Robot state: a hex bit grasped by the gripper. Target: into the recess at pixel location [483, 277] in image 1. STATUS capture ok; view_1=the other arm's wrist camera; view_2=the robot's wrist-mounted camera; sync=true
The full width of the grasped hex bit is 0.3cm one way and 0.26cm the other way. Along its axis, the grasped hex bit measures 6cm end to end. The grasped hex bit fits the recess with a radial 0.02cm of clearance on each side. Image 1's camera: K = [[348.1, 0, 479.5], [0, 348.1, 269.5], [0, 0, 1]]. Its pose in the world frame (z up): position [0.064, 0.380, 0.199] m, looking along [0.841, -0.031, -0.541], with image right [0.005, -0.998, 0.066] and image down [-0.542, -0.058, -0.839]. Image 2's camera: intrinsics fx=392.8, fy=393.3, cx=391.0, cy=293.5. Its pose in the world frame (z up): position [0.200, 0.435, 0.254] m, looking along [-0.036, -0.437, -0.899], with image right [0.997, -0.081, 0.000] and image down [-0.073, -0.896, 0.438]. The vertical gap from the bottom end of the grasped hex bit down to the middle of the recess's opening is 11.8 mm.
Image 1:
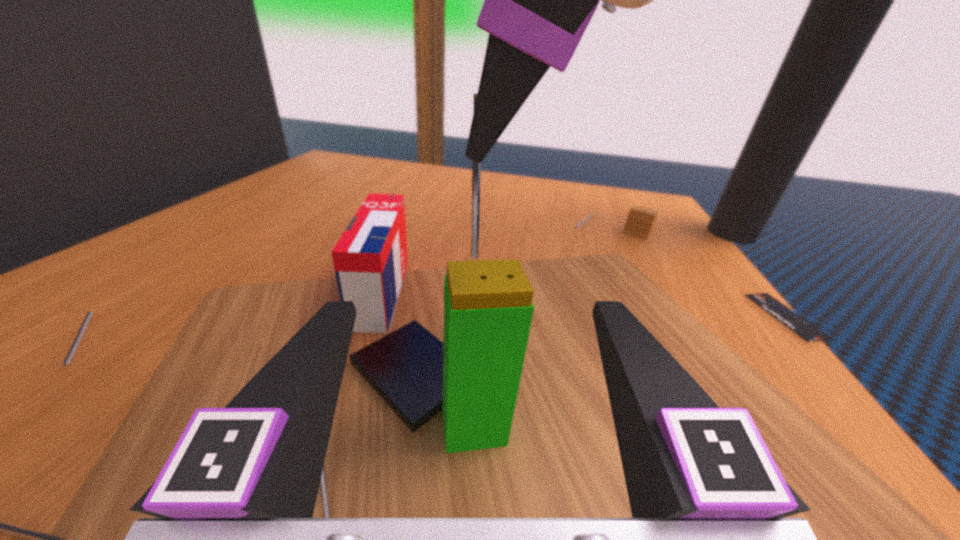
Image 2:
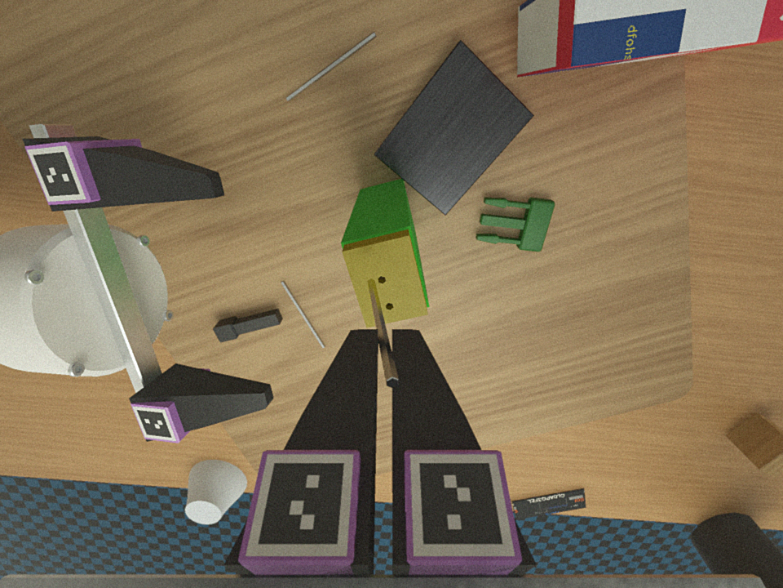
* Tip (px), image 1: (474, 257)
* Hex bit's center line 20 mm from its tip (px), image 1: (475, 210)
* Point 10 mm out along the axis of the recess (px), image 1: (485, 257)
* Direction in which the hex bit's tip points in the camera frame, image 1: [-0.03, 0.90, 0.43]
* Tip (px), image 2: (371, 282)
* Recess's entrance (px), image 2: (381, 279)
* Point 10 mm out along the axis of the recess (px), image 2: (381, 291)
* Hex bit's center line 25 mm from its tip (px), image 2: (377, 312)
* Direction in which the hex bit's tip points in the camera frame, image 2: [-0.12, -0.39, 0.91]
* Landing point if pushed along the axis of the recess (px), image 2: (372, 269)
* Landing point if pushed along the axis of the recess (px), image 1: (473, 280)
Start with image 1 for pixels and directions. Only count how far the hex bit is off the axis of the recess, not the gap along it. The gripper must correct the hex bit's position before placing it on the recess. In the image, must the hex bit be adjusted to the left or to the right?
To the right
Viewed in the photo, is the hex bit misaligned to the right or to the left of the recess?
Left
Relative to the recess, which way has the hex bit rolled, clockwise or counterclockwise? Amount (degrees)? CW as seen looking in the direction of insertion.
Unclear from this view: somewhere between 30° clockwise and 3° counterclockwise. A closer look or another angle would help.
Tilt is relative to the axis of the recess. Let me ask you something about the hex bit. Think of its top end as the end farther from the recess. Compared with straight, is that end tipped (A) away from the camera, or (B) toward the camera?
A
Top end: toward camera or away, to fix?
toward
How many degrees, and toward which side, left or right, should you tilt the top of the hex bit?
3 degrees, right
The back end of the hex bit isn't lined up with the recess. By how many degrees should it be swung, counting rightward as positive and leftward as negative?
+3°
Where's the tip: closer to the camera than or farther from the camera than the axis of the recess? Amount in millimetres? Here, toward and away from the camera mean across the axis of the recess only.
3 mm closer
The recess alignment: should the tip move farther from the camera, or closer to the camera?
Farther
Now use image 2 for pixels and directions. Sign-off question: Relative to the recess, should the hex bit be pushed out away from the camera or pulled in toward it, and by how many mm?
Out away from the camera, 4 mm
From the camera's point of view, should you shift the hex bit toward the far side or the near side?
The far side
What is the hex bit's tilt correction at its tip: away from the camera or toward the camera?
The tip needs 4° toward the camera.
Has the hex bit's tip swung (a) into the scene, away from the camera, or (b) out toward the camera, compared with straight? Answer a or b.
a
